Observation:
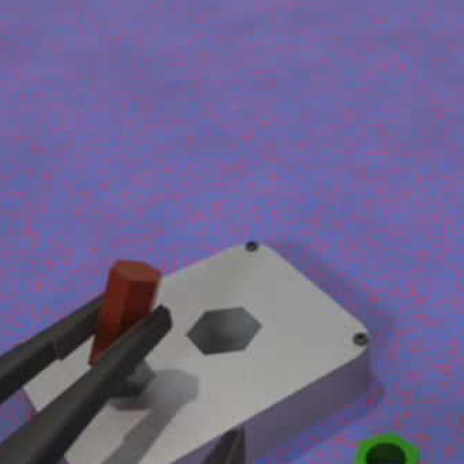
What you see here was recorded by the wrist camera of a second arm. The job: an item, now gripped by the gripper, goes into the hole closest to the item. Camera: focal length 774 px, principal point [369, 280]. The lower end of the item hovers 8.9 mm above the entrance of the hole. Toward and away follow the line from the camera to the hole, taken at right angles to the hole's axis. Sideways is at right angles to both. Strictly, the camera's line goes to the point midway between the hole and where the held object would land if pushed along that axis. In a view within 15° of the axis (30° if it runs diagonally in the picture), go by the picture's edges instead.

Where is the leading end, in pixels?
[113, 364]

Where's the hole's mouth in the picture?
[126, 378]

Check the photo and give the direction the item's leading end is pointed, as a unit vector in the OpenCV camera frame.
[-0.32, 0.89, 0.32]

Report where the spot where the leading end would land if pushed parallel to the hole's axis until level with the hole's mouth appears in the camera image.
[120, 383]

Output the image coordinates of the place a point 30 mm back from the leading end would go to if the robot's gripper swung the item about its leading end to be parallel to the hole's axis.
[90, 292]

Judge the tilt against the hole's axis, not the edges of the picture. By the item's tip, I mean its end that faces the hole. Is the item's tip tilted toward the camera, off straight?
Yes.

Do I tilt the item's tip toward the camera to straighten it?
No.

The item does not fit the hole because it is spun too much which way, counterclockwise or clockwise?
counterclockwise

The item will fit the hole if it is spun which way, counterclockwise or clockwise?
clockwise

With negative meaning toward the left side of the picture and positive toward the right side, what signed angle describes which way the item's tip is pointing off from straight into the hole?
-26°

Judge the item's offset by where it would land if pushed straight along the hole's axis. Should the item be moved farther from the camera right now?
Yes
